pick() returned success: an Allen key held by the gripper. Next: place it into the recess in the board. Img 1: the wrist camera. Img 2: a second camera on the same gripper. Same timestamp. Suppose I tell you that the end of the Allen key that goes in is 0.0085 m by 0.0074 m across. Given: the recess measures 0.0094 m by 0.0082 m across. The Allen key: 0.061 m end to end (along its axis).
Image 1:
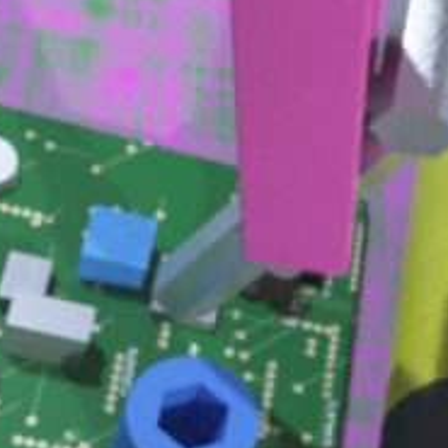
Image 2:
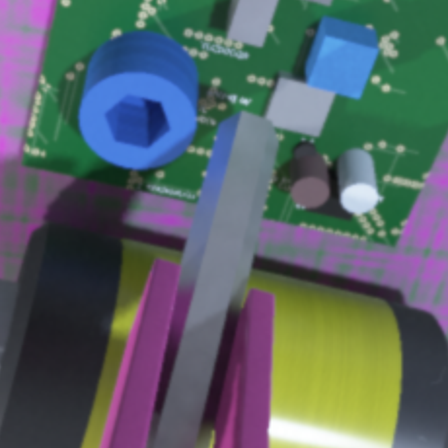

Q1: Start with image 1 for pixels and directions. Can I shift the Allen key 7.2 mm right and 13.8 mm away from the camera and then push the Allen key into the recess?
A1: Not yet. That move goes the wrong way. Swing the Allen key's tail end 14.7° left and 4.7° away from the camera, pivoting on its leading end. Move the Allen key 7.2 mm right and 13.8 mm toward the camera. Then slide it straight in.
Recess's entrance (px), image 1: [193, 416]
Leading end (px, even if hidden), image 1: [181, 292]
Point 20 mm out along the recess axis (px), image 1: [230, 336]
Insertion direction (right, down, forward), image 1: [-0.32, 0.53, 0.78]
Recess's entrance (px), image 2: [137, 121]
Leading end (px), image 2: [250, 130]
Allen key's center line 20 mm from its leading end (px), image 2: [221, 242]
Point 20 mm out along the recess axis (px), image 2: [126, 211]
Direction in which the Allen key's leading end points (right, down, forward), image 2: [0.14, -0.72, 0.68]
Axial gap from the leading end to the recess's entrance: 2.7 mm
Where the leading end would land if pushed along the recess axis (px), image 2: [250, 119]
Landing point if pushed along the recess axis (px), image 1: [176, 303]
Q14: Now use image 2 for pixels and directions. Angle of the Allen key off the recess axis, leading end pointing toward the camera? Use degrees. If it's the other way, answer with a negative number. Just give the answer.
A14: 12.1
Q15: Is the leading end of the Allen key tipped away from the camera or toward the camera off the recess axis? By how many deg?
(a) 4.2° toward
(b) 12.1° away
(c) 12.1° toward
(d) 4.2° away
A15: c
